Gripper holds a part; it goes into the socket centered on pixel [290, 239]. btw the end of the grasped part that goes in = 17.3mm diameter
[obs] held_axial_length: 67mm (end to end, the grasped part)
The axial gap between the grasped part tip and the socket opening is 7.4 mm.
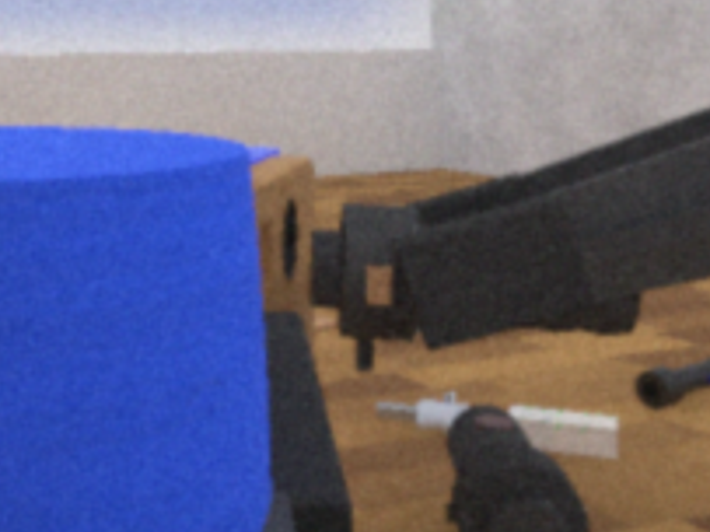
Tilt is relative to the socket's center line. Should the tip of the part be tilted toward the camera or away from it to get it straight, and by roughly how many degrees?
Away from the camera, 12°

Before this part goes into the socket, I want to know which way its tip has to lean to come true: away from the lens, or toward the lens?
Away from the lens

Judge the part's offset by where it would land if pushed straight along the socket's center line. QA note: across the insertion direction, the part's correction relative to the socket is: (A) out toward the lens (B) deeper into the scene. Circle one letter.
B

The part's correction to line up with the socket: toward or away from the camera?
Away

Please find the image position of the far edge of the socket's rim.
(297, 240)

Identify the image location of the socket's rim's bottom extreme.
(289, 279)

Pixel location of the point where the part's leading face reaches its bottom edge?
(310, 305)

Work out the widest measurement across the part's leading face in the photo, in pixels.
75 px

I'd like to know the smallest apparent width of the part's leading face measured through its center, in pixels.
3 px

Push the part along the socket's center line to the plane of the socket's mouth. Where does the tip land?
(278, 266)

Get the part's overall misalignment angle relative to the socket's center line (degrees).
12 degrees
